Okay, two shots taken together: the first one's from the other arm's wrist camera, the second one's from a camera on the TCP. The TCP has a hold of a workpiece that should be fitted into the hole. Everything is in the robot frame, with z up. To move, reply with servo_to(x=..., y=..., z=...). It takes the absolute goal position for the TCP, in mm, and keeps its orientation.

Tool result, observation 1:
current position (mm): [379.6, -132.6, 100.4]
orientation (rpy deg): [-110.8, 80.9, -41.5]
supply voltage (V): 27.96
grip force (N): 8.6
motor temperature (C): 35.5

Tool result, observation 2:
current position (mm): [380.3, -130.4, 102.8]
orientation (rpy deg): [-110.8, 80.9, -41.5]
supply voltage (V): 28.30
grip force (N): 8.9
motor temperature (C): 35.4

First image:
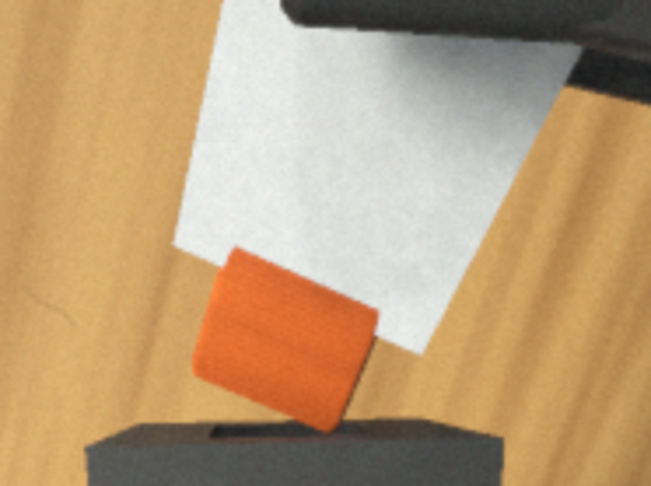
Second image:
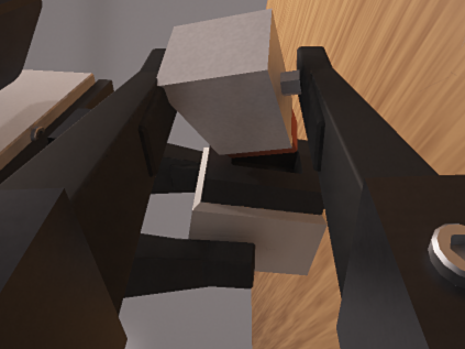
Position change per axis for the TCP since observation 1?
[0.7, 2.2, 2.4]
